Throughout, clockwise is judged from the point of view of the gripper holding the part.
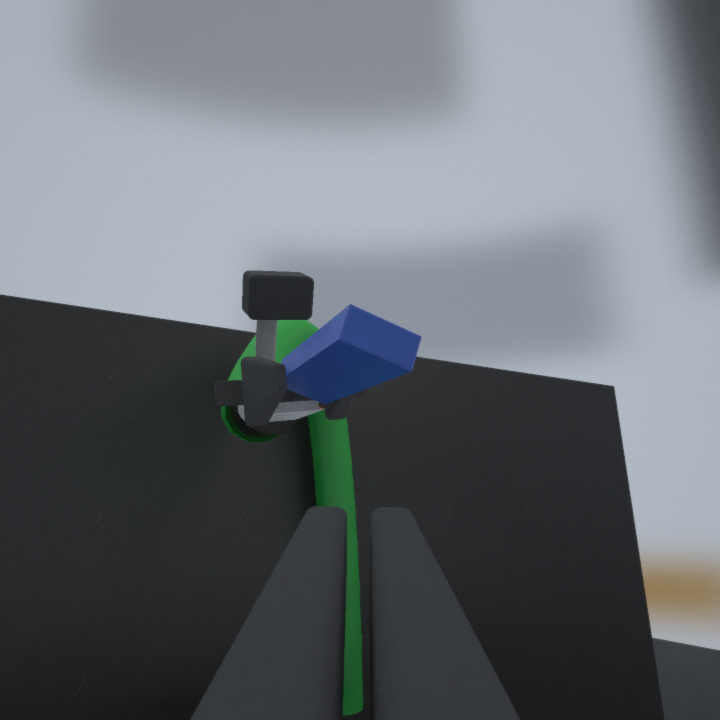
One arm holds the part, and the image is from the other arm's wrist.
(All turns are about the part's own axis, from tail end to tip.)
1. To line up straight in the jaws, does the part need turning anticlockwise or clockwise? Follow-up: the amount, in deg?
Clockwise, 25°
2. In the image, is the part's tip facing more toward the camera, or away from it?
Toward
